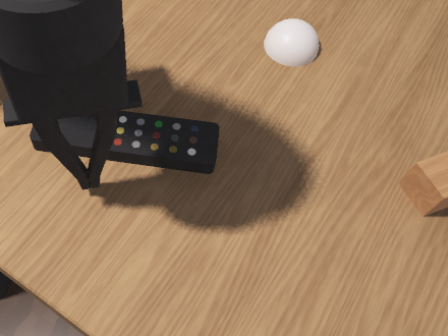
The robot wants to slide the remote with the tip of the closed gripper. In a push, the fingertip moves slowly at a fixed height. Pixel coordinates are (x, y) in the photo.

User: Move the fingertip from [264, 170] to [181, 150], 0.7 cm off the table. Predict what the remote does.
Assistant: It slides along with almost no turn.

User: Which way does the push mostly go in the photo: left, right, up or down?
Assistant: left
